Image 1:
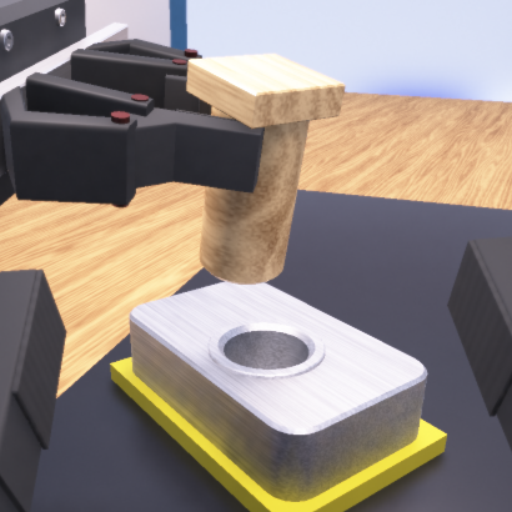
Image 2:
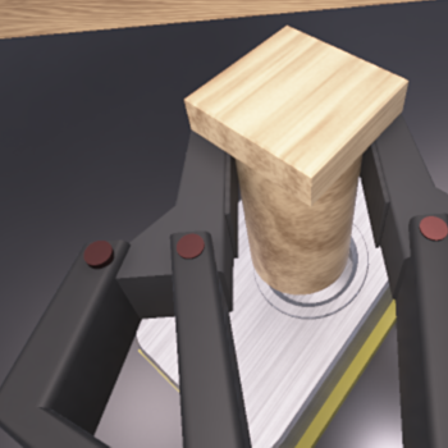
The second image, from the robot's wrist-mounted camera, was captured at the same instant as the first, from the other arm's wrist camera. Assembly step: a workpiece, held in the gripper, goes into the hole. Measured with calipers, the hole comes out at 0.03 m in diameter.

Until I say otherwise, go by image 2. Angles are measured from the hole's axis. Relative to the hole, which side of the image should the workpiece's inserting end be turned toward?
Right
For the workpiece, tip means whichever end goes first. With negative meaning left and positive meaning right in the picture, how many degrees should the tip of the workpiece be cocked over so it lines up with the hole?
11°
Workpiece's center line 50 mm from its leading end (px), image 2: [297, 133]
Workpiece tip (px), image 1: [240, 264]
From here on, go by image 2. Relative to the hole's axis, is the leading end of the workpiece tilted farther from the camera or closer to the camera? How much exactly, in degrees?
Closer, 5°
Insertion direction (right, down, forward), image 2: [0.19, 0.55, 0.82]
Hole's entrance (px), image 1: [266, 344]
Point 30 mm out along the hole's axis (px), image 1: [269, 264]
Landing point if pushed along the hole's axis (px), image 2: [313, 284]
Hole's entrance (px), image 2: [309, 258]
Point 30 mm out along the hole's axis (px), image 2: [295, 222]
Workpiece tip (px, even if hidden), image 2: [299, 252]
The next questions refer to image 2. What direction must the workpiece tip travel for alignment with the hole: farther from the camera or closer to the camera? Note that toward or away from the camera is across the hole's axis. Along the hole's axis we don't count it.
Farther
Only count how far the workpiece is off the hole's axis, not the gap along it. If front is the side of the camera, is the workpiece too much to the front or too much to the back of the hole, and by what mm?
Too much to the front, 9.2 mm.
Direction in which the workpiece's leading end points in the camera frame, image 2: [0.03, 0.67, 0.74]
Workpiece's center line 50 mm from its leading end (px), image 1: [260, 116]
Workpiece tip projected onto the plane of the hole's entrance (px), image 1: [239, 342]
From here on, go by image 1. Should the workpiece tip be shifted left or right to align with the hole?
Right
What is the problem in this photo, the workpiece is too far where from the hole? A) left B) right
A
